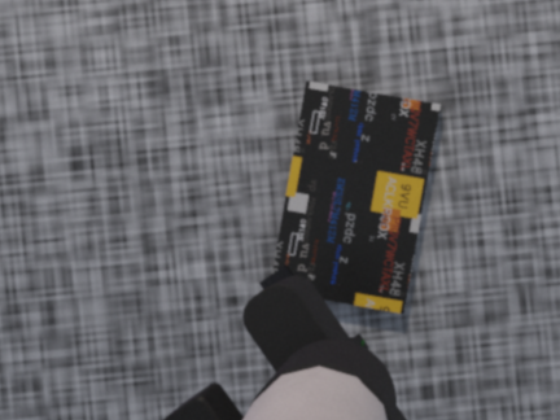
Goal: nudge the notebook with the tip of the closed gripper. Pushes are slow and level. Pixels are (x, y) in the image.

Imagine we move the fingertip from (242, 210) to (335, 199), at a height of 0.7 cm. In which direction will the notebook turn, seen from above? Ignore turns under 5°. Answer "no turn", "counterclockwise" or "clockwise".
no turn
